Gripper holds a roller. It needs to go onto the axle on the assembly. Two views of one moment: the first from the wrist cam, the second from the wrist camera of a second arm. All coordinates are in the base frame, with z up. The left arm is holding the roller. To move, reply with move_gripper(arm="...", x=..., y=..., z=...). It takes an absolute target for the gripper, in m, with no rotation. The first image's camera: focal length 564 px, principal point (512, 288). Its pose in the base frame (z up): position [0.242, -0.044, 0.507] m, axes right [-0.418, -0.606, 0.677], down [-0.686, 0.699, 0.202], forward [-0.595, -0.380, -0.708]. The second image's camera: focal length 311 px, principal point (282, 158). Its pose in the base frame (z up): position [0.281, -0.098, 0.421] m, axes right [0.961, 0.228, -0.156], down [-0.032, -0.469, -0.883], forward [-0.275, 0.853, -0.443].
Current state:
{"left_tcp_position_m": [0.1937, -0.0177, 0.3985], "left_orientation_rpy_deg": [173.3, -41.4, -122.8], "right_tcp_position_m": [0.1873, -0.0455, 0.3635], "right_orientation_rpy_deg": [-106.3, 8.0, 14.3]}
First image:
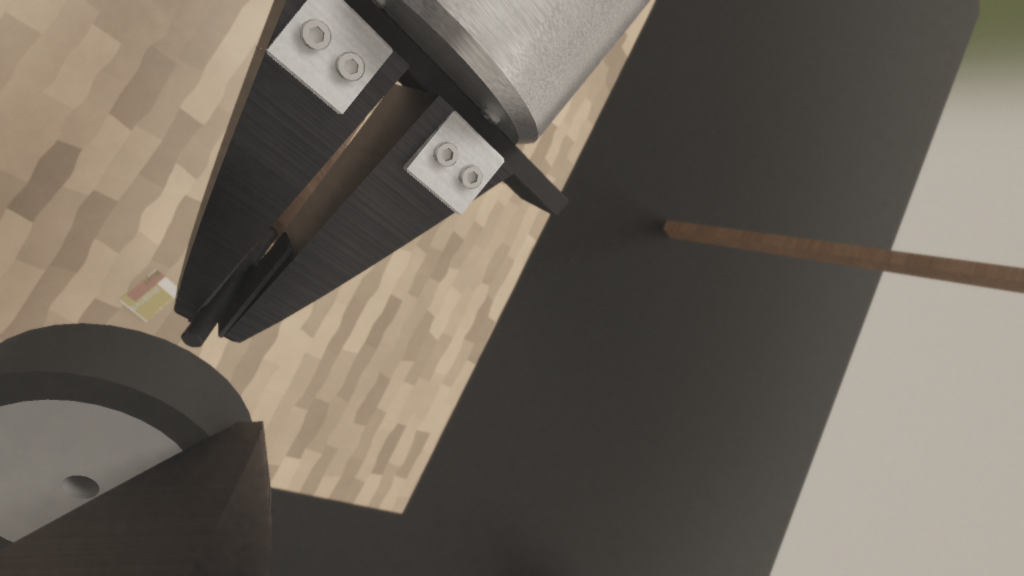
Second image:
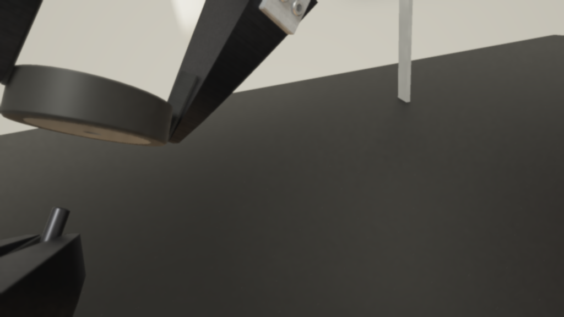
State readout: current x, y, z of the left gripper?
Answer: [0.1937, -0.0177, 0.3985]
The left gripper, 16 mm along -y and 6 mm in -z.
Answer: move_gripper(arm="left", x=0.1937, y=-0.0337, z=0.3925)
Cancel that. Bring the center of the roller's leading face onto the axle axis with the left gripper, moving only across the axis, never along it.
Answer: move_gripper(arm="left", x=0.1923, y=-0.0174, z=0.3984)
